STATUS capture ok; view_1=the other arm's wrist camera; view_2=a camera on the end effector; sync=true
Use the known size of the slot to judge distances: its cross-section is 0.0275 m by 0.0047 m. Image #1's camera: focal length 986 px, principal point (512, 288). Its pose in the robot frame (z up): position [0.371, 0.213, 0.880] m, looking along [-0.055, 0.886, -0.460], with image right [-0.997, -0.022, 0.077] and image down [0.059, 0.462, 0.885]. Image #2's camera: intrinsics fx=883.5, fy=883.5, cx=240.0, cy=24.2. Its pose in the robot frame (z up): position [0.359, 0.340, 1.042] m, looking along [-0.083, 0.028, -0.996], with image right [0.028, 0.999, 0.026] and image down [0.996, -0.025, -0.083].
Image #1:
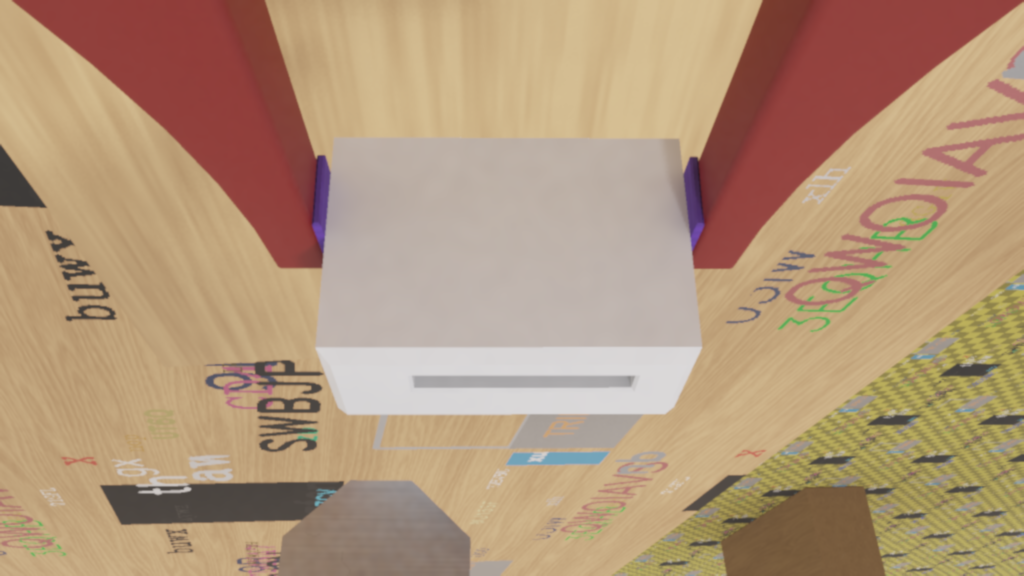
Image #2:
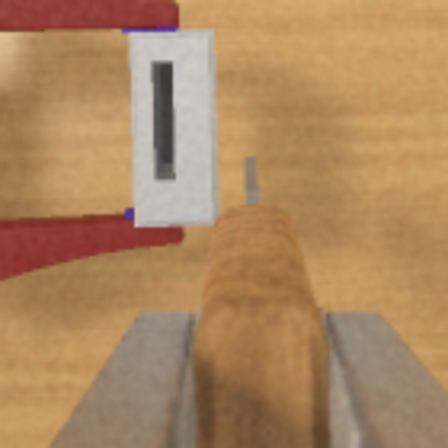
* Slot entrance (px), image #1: (523, 384)
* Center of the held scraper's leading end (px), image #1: (381, 481)
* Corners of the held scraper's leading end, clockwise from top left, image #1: (350, 480), (412, 480), (412, 483), (351, 482)
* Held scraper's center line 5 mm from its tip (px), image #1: (379, 517)
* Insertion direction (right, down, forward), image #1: [-0.01, -0.89, 0.46]
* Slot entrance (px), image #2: (163, 121)
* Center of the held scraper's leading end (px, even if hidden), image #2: (251, 206)
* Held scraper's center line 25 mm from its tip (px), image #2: (252, 232)
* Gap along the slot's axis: 6.6 mm
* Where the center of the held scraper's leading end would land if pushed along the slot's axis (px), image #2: (250, 201)
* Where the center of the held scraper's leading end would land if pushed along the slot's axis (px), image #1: (383, 436)
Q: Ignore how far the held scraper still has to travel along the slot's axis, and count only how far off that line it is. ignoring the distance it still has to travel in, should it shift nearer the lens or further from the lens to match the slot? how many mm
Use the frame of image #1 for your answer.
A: nearer the lens, 20.4 mm
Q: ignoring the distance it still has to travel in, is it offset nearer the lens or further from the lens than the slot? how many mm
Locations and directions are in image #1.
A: further from the lens, 20.4 mm
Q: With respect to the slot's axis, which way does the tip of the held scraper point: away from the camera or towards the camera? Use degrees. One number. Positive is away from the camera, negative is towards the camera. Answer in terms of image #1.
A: 2
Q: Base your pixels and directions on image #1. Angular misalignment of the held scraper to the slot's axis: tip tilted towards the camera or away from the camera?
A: Away
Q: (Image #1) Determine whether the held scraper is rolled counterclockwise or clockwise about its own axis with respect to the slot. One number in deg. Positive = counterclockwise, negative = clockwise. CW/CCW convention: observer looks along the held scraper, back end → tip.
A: 0
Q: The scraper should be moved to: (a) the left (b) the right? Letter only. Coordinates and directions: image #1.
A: b
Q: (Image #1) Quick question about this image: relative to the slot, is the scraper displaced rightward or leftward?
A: It's displaced leftward.
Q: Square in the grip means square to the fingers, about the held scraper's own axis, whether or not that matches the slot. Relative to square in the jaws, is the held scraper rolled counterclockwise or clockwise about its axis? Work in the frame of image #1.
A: Counterclockwise
